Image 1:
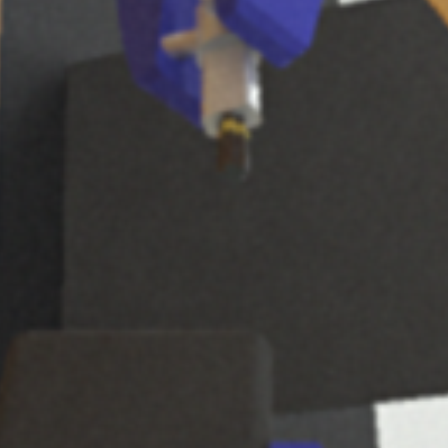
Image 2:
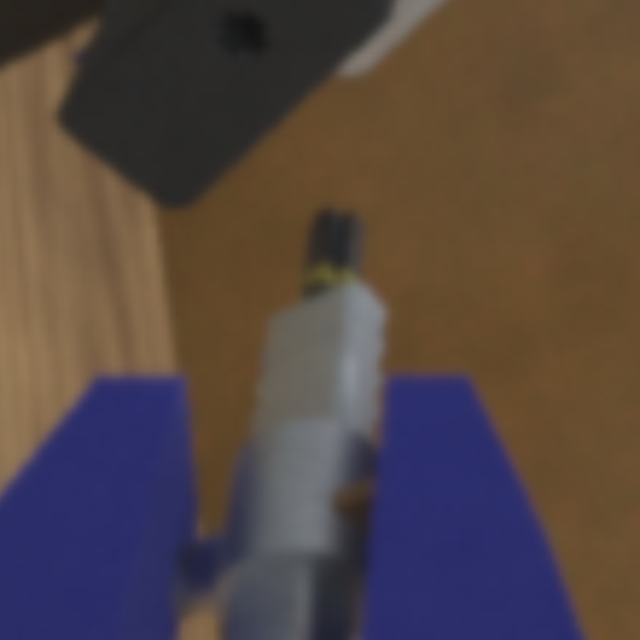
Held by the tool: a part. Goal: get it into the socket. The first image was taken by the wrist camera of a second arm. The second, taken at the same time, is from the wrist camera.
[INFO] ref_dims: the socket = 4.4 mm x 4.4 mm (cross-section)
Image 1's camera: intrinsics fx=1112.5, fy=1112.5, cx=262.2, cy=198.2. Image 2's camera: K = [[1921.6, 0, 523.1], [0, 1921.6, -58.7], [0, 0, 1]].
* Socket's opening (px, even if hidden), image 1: (173, 374)
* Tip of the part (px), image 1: (233, 173)
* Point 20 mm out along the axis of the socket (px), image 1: (182, 254)
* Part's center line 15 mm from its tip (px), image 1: (230, 95)
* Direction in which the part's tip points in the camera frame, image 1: [0.05, 0.74, -0.67]
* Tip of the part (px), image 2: (337, 226)
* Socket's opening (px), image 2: (240, 35)
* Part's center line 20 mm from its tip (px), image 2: (313, 430)
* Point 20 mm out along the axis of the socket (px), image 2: (199, 163)
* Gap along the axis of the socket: 26 mm
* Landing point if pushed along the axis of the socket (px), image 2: (371, 48)
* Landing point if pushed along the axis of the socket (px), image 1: (229, 326)

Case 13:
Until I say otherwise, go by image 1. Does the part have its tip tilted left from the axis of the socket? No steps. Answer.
No

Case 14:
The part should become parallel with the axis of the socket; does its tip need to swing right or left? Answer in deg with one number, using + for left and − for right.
3

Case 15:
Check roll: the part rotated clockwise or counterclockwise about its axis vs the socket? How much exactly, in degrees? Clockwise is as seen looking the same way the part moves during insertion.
Hard to tell from this view: somewhere between 22° clockwise and 9° counterclockwise. I'd look again from closer, or from another side.

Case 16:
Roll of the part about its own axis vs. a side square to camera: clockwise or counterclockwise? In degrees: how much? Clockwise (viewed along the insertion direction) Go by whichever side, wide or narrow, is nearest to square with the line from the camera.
Hard to tell from this view: somewhere between 36° clockwise and 4° counterclockwise. I'd look again from closer, or from another side.

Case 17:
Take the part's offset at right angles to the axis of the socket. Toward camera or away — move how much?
9 mm away from the camera.

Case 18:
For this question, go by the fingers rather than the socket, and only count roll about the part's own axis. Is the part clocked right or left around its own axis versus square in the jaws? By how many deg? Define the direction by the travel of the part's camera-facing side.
Can't tell exactly from this view: probably between 18° right and 49° right. A closer look or another angle would help.

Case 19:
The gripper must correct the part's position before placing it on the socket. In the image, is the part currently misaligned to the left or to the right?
To the right

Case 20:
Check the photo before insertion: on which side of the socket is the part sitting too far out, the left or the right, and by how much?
The right, 6 mm

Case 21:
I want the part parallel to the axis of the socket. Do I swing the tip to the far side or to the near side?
Near side
